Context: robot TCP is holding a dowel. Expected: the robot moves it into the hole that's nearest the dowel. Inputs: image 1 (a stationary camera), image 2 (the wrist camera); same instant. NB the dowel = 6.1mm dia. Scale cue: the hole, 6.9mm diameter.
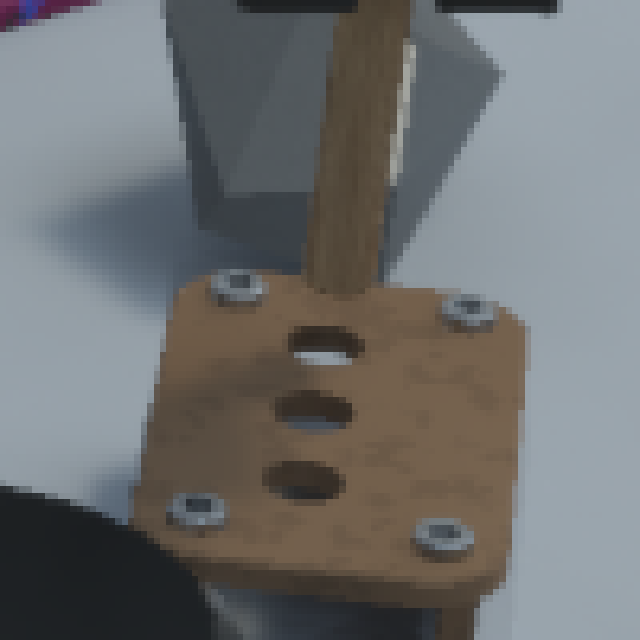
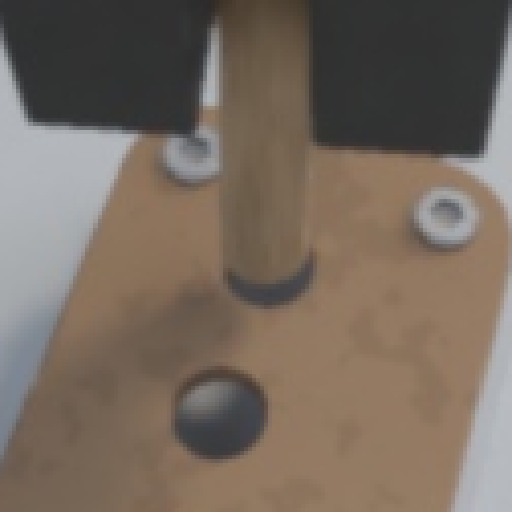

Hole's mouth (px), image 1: (324, 344)
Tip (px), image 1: (337, 283)
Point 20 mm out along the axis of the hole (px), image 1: (348, 132)
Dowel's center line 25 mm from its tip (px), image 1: (374, 7)
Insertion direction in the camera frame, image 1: [-0.02, 0.81, 0.59]
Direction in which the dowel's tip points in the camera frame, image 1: [-0.04, 0.83, 0.56]
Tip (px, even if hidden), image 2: (264, 248)
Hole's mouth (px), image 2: (269, 264)
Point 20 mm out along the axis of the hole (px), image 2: (263, 121)
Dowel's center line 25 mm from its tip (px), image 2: (267, 41)
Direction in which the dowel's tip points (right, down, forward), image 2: [-0.04, 0.65, 0.75]
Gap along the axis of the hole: 7 mm
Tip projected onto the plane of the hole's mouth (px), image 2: (266, 295)
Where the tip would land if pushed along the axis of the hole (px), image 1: (328, 358)
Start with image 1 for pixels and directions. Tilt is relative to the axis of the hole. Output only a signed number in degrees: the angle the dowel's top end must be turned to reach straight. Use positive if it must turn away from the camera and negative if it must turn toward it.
-2
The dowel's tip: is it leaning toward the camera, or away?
toward
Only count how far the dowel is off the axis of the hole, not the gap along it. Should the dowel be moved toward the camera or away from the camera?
away from the camera
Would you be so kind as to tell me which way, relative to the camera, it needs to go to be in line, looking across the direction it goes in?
Away from the camera
